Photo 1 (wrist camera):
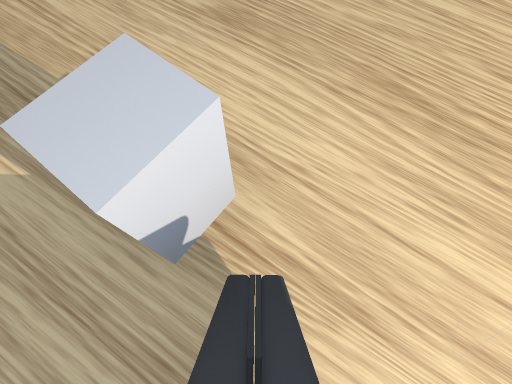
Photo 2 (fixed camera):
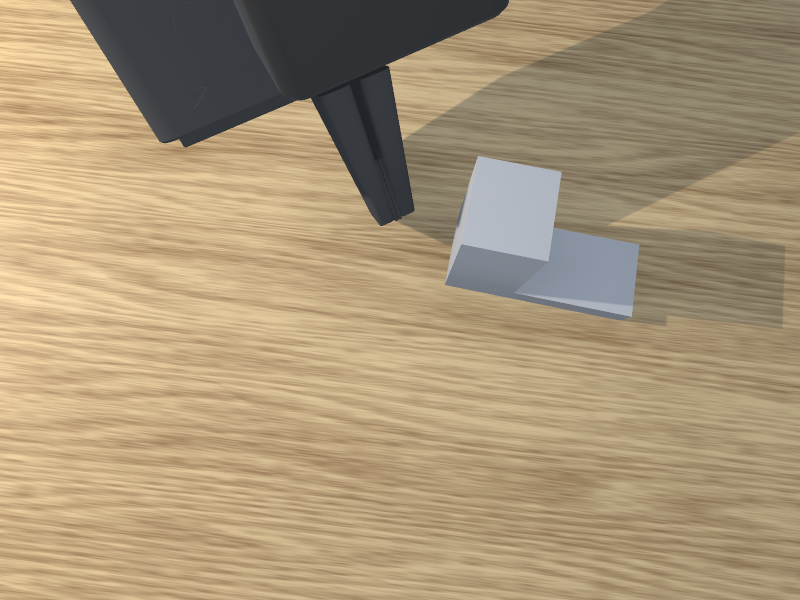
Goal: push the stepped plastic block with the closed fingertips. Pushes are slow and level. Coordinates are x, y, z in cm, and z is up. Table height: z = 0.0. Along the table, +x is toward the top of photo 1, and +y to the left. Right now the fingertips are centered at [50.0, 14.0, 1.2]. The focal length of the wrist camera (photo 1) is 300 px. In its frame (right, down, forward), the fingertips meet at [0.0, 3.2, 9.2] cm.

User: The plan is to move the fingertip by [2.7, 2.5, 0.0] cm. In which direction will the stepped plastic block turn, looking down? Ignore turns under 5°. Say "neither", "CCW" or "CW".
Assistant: neither
